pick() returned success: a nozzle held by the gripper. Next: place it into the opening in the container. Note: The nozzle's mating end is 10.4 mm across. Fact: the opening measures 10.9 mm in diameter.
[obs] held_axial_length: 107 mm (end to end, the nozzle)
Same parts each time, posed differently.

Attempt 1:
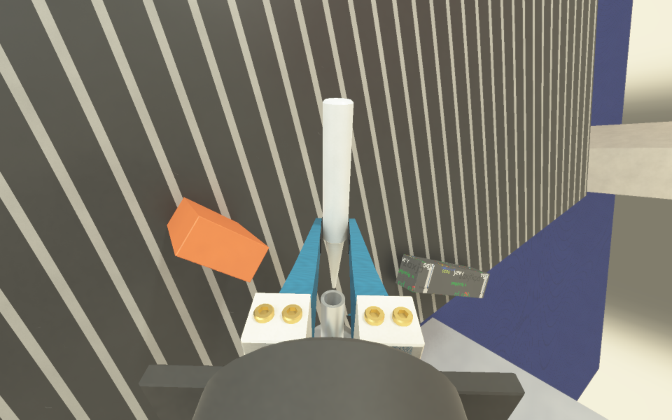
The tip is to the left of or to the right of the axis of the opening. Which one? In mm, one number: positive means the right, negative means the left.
0.4

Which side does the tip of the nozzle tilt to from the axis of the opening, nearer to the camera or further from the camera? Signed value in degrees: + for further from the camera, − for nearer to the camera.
0

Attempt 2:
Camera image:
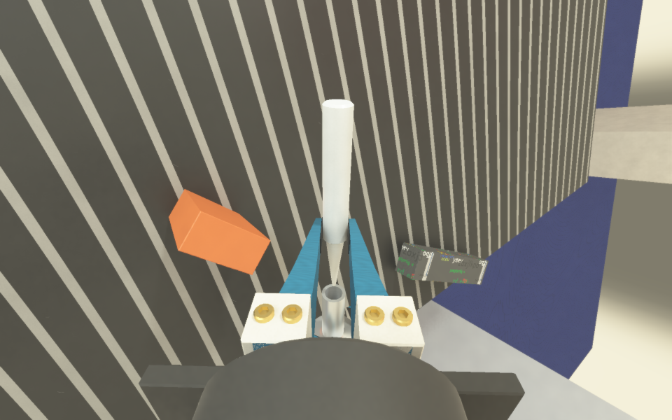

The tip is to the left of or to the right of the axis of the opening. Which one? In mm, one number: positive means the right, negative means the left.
0.0

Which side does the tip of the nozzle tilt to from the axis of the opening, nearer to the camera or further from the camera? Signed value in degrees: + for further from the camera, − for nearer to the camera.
0

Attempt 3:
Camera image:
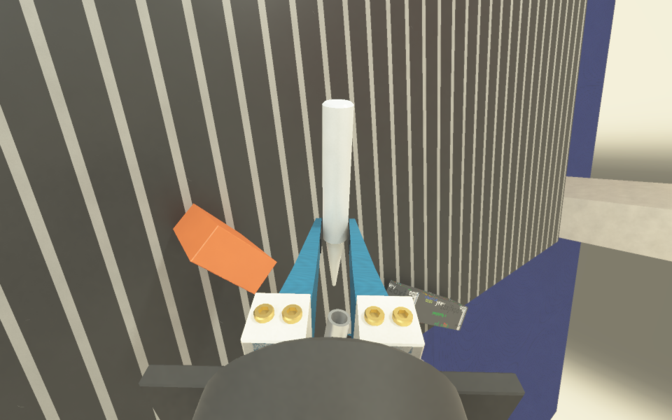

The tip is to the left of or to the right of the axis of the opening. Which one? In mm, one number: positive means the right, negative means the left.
-7.2

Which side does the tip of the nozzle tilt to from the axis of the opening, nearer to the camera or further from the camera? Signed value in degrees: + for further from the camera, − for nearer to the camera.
8

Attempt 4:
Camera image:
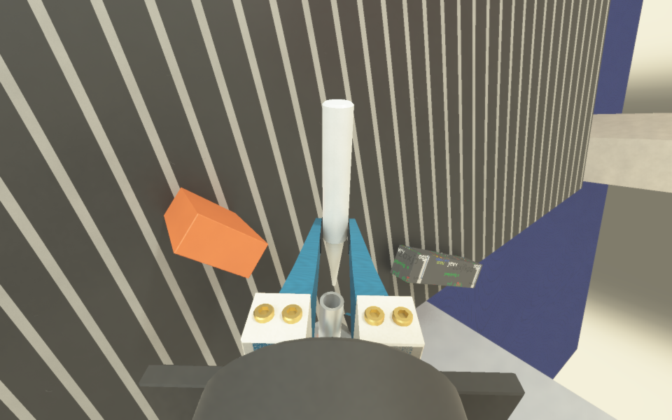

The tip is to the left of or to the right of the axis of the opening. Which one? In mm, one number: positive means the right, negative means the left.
0.5

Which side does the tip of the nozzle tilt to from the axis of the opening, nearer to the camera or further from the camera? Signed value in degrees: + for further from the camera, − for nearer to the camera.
-1

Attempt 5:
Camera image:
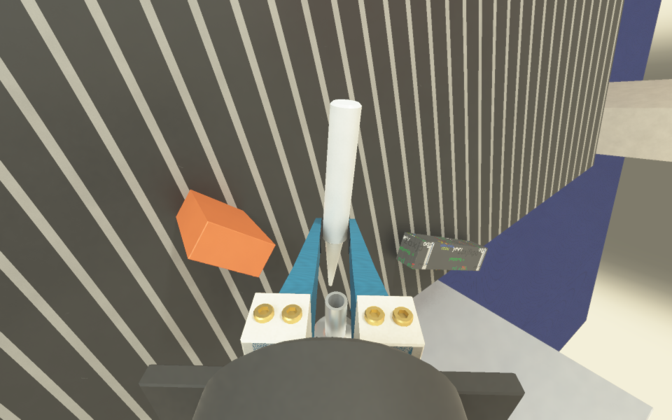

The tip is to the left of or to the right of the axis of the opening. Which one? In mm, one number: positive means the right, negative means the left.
-4.0

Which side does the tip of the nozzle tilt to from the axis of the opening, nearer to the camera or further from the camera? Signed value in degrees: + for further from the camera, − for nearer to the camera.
-5

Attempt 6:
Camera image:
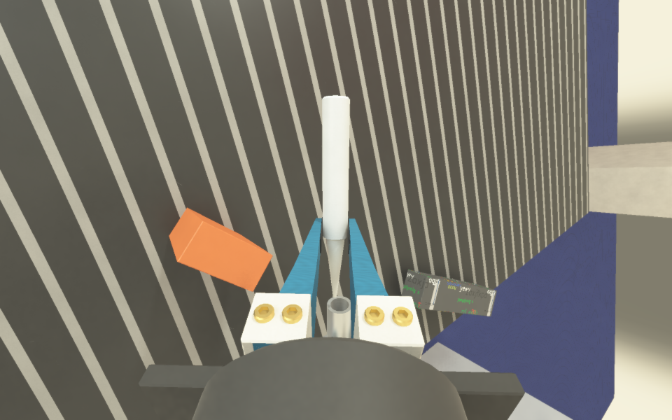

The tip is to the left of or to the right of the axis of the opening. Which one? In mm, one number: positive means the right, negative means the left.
-2.8

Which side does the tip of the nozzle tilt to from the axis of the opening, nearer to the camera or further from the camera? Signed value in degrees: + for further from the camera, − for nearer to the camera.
-10

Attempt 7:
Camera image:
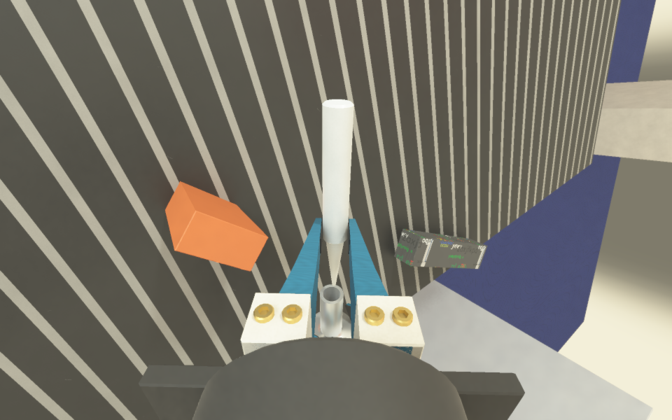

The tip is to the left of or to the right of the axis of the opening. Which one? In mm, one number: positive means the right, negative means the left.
1.2

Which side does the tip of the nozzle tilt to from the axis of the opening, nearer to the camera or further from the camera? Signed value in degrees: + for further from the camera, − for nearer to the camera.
-5
